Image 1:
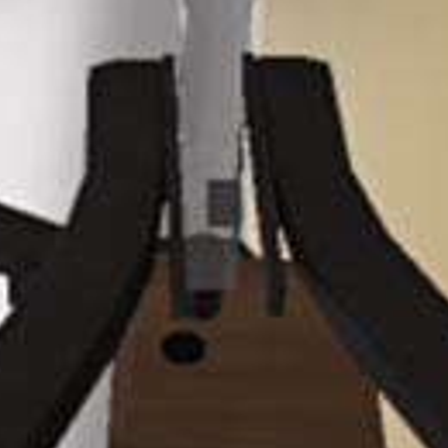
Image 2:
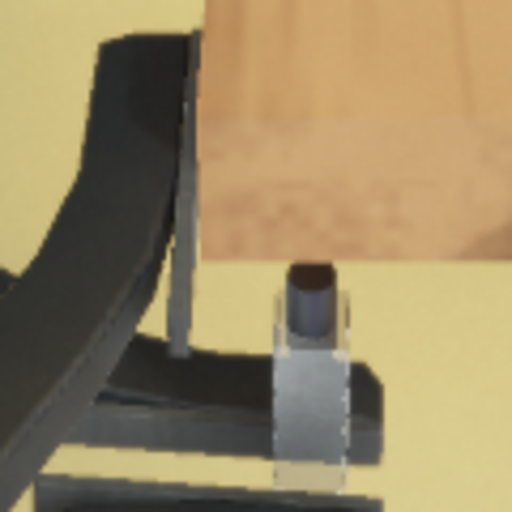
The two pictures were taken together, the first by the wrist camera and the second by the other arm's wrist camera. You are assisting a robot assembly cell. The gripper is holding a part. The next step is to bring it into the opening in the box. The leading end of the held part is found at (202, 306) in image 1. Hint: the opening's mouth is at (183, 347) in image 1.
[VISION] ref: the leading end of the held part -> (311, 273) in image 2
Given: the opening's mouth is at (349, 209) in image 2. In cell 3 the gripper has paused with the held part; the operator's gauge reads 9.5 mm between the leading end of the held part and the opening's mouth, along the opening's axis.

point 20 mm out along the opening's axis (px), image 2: (346, 373)
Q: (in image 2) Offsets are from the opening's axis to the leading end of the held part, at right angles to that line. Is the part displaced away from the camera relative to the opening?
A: Yes
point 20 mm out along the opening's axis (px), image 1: (189, 212)
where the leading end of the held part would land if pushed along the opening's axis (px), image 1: (198, 369)
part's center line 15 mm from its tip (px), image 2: (311, 391)
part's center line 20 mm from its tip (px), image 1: (209, 162)
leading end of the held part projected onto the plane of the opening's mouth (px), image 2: (312, 193)
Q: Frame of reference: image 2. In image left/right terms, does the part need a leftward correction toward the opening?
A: No
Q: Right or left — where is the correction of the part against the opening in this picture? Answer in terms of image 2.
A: Right
